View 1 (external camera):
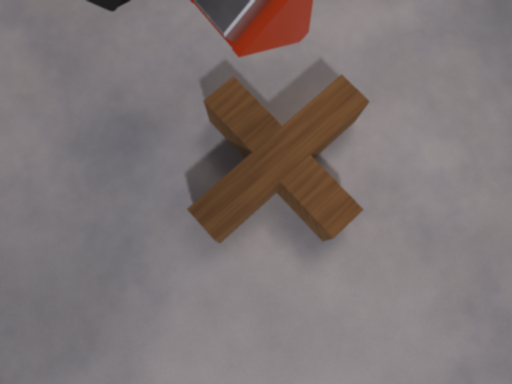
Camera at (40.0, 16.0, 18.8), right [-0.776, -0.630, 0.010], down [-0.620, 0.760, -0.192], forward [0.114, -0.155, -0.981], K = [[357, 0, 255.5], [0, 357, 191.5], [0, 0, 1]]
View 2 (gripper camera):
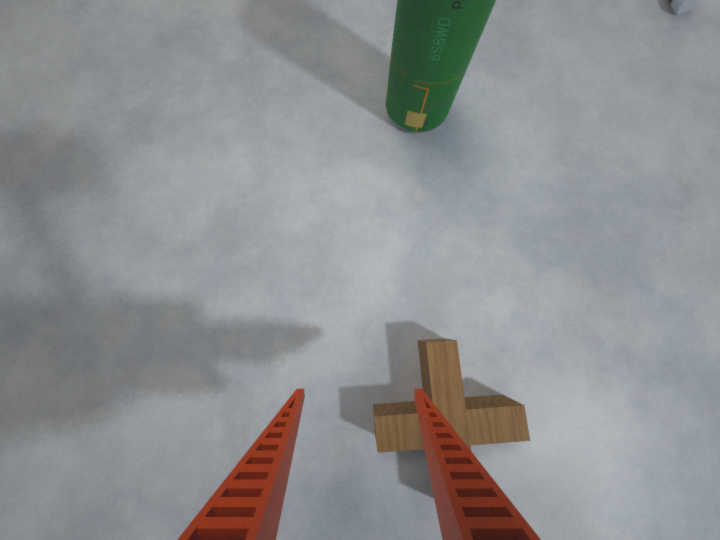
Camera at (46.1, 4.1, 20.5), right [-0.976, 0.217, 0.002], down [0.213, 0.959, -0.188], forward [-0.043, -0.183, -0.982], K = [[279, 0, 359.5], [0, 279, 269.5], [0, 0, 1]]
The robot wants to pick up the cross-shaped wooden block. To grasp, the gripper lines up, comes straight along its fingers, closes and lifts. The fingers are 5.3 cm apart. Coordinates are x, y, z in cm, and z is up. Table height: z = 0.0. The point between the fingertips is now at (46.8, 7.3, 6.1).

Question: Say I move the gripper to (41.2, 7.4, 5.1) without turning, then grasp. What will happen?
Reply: The fingers miss it, and close on air.
